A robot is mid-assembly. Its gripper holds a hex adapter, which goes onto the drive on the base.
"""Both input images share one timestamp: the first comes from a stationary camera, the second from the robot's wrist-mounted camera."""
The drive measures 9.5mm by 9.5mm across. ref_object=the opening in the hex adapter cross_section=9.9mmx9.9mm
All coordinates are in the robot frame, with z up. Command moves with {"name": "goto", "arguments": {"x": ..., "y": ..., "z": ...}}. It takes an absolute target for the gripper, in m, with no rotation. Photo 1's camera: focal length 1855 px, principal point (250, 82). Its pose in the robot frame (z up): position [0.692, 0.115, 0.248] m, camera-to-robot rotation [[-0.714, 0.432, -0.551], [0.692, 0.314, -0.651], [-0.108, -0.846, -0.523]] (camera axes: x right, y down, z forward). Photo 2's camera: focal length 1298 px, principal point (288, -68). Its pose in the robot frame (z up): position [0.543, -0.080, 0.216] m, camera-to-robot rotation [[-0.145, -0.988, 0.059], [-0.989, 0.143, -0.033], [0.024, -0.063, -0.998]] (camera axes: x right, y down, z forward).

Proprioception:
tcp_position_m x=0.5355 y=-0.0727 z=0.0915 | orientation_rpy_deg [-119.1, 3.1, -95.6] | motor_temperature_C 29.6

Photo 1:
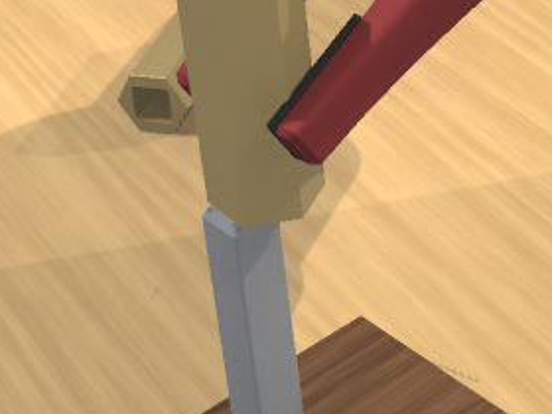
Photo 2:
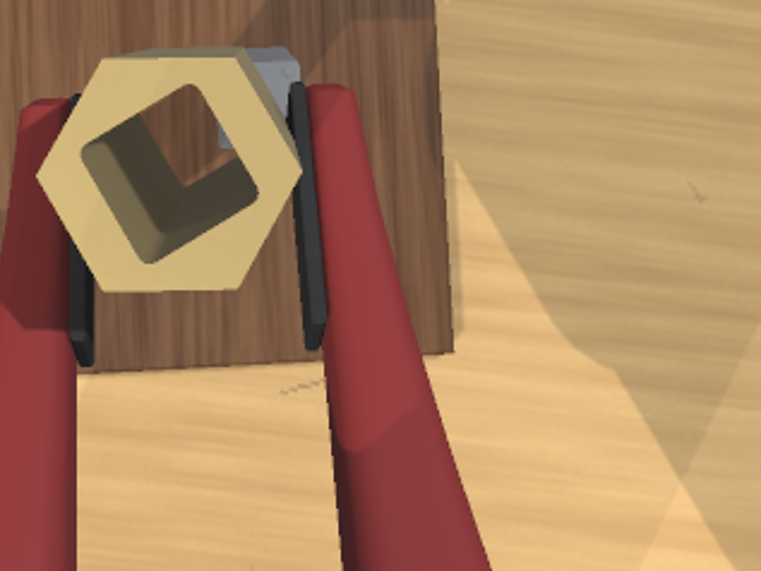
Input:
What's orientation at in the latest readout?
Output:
[-119.1, 3.1, -95.6]
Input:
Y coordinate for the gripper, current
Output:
-0.0727 m
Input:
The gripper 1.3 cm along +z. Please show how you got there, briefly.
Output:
Now at x=0.5355 y=-0.0727 z=0.0915
Move by x=0.0000 y=0.0000 z=0.0130
x: 0.5355 + 0.0000 = 0.5355
y: -0.0727 + 0.0000 = -0.0727
z: 0.0915 + 0.0130 = 0.1045
Answer: {"name": "goto", "arguments": {"x": 0.5355, "y": -0.0727, "z": 0.1045}}
